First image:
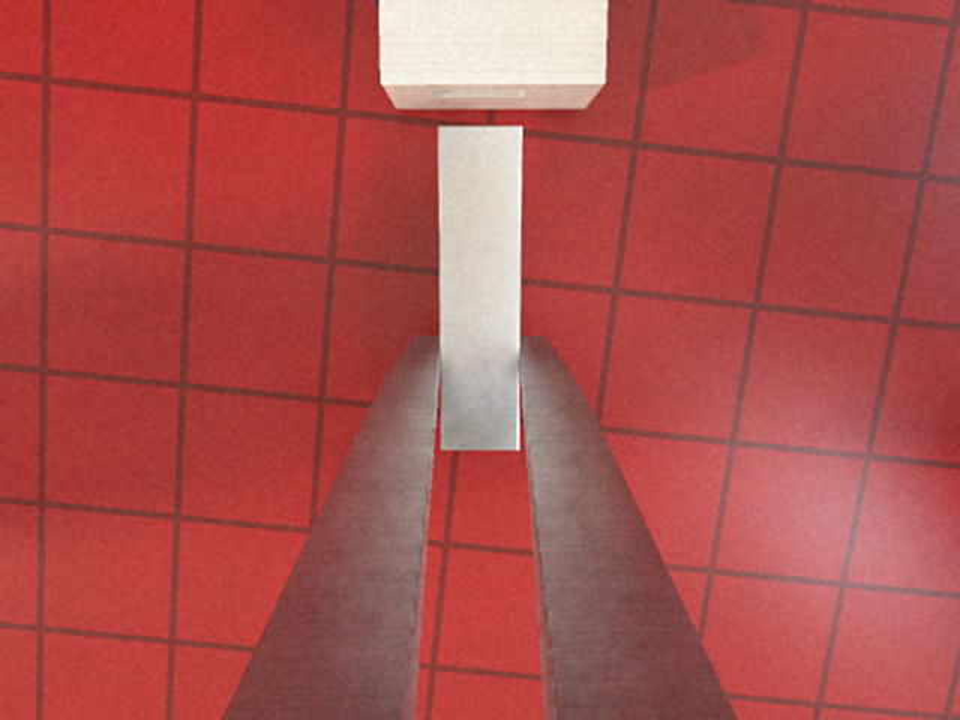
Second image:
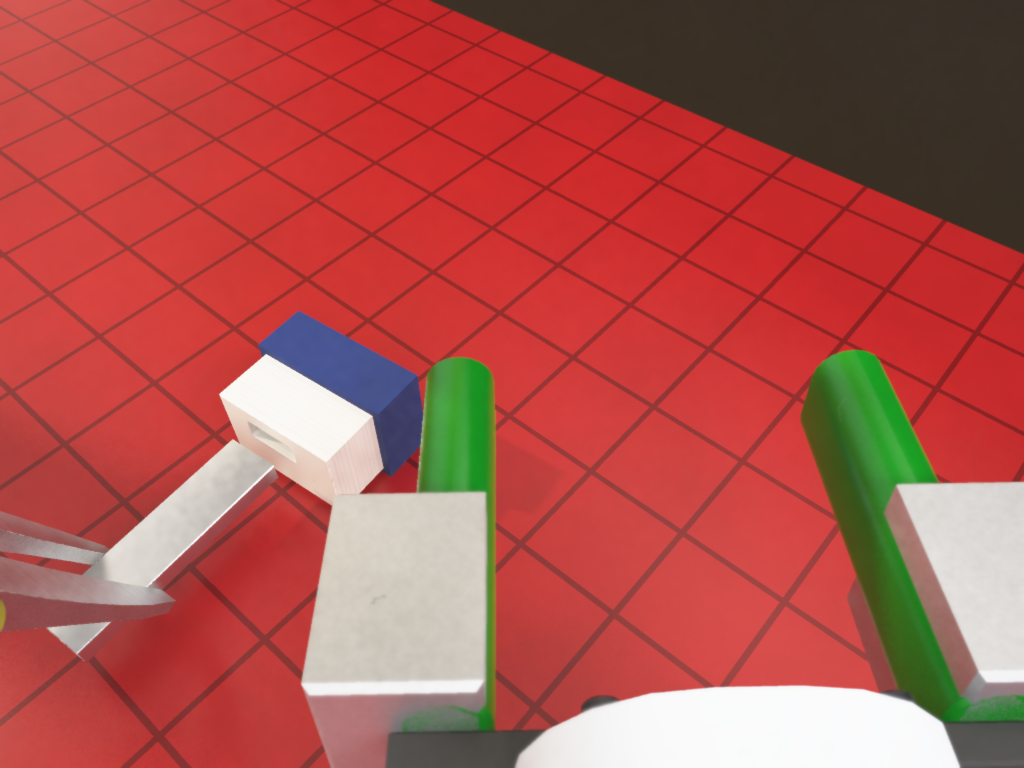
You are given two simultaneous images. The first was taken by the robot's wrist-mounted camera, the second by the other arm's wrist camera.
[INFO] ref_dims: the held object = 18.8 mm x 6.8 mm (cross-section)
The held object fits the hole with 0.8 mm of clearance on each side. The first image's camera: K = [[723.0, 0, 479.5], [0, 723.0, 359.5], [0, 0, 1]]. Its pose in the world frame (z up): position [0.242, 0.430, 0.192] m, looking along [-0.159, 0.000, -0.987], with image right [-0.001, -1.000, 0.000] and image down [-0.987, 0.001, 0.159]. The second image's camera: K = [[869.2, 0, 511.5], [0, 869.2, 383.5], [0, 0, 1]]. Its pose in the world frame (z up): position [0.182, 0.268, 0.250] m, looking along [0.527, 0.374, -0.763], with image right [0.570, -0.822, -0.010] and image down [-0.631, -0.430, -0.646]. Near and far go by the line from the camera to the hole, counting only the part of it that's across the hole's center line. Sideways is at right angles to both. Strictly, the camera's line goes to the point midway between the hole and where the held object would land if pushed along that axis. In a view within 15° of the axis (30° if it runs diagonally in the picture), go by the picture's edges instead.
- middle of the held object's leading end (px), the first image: (479, 128)
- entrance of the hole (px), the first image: (479, 93)
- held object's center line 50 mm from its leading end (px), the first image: (479, 346)
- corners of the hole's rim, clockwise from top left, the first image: (433, 89), (526, 89), (524, 97), (435, 97)
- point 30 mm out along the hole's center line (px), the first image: (480, 229)
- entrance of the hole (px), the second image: (271, 441)
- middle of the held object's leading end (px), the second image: (255, 458)
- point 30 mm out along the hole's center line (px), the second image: (201, 506)
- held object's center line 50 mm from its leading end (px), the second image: (130, 574)
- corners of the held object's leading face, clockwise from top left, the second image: (232, 438), (273, 465), (278, 478), (237, 451)
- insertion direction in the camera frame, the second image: [0.57, -0.63, 0.53]
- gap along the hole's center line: 8 mm
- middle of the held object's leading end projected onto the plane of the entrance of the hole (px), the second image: (271, 442)
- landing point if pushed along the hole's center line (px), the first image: (479, 94)
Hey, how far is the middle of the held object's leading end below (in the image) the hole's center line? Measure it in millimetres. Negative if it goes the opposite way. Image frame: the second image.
0
